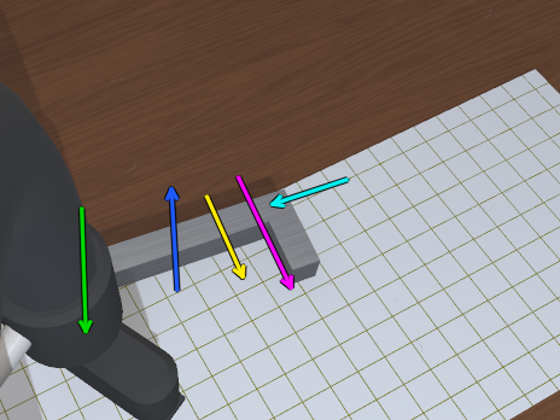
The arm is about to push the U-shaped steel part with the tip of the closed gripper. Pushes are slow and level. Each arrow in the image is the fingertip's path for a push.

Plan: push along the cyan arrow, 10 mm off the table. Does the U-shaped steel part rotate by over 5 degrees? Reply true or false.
false
